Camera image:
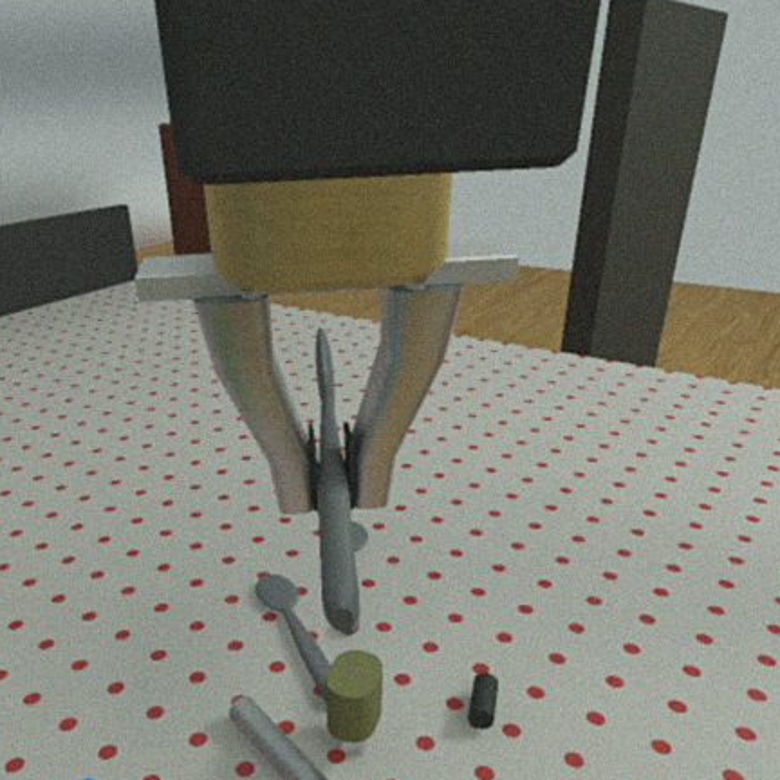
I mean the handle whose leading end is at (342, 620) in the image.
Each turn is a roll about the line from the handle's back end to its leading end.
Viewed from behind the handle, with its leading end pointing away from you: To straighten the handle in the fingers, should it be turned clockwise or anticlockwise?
anticlockwise
